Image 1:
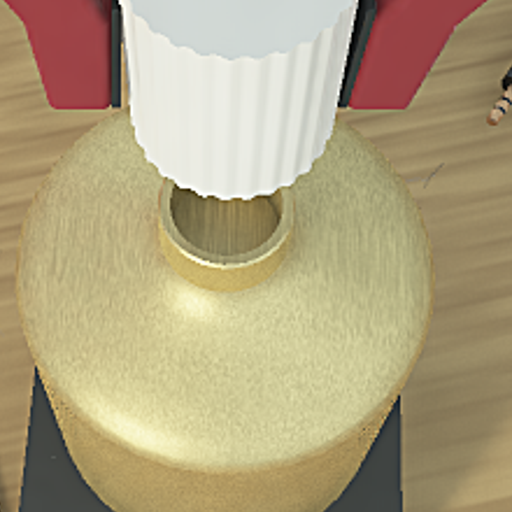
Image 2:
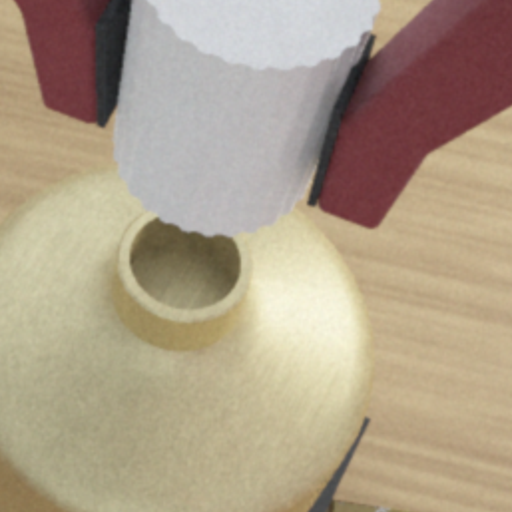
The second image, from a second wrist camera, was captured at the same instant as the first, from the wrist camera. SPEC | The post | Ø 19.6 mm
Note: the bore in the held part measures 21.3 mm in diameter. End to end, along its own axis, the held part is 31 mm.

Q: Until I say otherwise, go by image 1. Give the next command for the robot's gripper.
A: It's lined up and straight, so guide it straight on.
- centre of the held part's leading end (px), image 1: [232, 108]
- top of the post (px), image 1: [226, 203]
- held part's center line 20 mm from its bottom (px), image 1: [236, 16]
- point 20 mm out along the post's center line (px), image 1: [230, 136]
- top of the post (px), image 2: [185, 259]
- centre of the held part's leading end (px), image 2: [213, 150]
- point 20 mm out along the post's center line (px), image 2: [205, 181]
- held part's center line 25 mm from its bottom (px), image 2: [250, 13]
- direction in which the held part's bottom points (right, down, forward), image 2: [-0.08, 0.49, 0.87]
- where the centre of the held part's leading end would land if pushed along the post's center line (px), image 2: [185, 260]
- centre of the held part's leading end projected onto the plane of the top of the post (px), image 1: [226, 202]
